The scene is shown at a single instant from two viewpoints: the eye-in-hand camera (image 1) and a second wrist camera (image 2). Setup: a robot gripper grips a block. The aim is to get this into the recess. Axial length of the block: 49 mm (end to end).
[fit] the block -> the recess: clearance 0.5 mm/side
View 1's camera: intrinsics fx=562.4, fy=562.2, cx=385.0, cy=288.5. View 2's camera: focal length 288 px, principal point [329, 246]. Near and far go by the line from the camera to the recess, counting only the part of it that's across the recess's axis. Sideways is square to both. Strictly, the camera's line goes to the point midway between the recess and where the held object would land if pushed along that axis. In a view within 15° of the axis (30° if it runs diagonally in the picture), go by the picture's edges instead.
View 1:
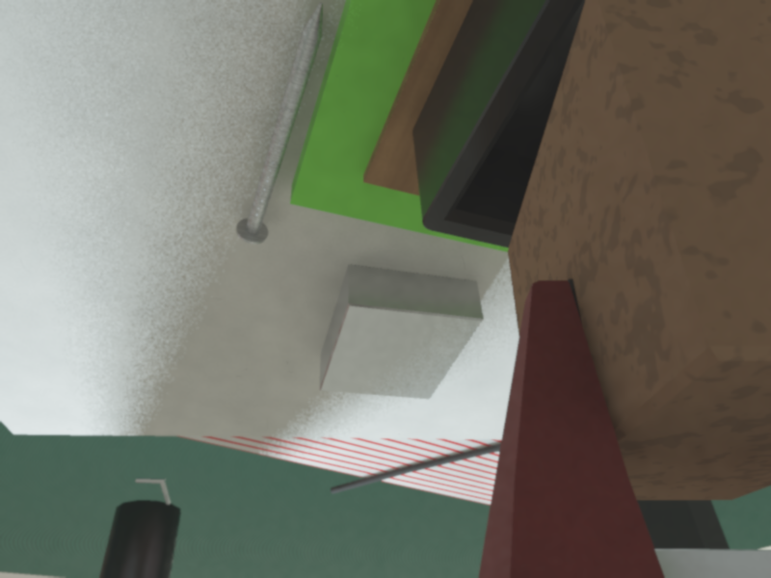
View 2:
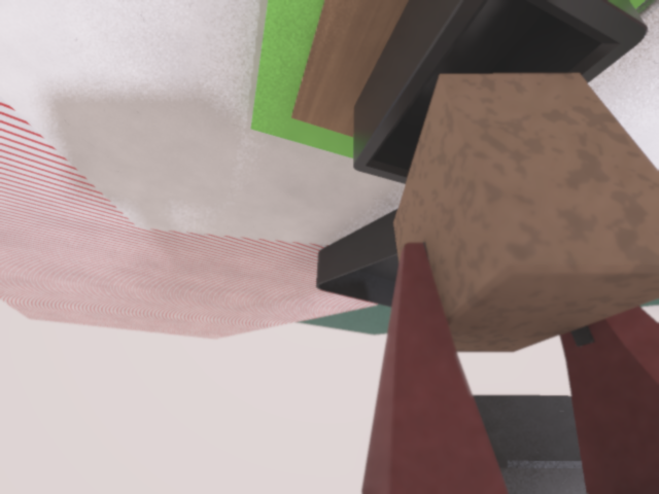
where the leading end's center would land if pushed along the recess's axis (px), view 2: [454, 134]
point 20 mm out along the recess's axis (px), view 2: [472, 172]
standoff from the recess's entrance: 1.31 cm
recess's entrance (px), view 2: [462, 119]

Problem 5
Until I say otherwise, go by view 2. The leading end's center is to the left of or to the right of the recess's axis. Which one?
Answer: left

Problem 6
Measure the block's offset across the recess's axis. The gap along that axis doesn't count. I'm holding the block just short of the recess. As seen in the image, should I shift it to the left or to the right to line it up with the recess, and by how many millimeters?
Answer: To the right, 2.8 mm
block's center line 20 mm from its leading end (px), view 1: [664, 249]

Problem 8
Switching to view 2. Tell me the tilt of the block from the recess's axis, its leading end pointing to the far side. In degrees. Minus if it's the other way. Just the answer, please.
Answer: 5

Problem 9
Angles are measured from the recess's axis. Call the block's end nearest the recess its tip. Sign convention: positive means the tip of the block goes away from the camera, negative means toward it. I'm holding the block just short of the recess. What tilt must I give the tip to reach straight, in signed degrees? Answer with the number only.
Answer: -5

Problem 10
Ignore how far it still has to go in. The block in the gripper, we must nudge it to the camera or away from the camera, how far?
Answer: To the camera, 5.1 mm.
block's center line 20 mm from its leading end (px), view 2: [477, 219]
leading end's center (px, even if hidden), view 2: [460, 166]

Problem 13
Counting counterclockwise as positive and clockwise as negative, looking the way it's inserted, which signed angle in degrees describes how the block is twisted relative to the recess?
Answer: 20°
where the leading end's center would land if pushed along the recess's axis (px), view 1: [609, 100]

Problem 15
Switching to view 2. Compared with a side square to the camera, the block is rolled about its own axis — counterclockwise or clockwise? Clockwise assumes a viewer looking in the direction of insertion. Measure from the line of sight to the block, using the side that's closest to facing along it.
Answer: clockwise
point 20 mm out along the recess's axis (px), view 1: [633, 204]
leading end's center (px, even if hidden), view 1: [632, 147]
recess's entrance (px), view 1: [600, 128]
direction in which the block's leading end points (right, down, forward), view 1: [0.00, -0.86, 0.52]
